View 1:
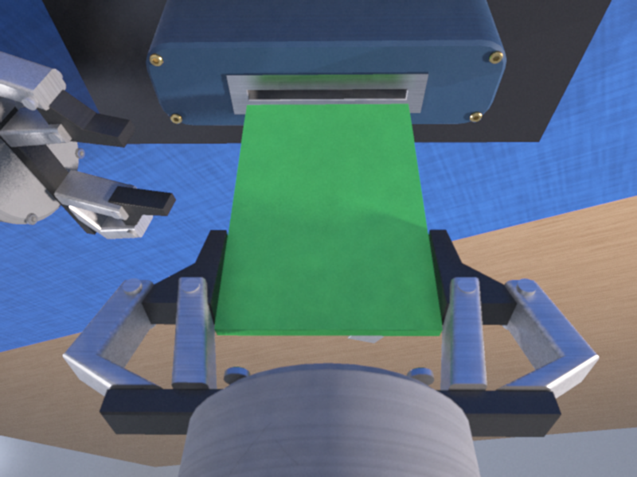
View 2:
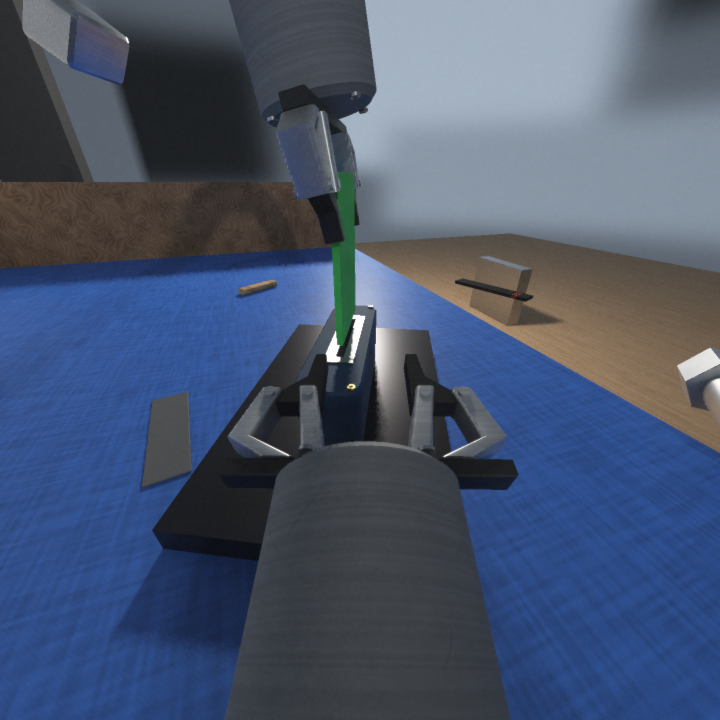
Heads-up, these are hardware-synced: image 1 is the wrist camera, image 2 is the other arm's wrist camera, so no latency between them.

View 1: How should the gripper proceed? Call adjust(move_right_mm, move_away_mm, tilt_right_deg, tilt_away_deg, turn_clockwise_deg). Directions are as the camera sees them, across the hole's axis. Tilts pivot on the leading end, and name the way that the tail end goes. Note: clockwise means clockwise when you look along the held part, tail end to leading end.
adjust(-0.1, -0.3, 0, 0, 0)
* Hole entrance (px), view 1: [327, 94]
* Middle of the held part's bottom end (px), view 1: [327, 108]
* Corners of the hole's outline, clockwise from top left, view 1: [247, 90], [407, 89], [405, 99], [248, 100]
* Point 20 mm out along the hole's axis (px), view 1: [327, 131]
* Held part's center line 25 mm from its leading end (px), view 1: [327, 156]
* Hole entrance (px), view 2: [347, 335]
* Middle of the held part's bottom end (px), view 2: [347, 325]
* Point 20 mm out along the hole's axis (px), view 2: [346, 308]
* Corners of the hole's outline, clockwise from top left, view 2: [350, 318], [355, 318], [343, 356], [335, 356]
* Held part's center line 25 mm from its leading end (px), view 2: [346, 290]
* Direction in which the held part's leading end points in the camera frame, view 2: [0.00, 0.86, 0.51]
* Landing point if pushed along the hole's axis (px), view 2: [347, 335]
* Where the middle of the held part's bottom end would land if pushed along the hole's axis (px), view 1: [327, 95]
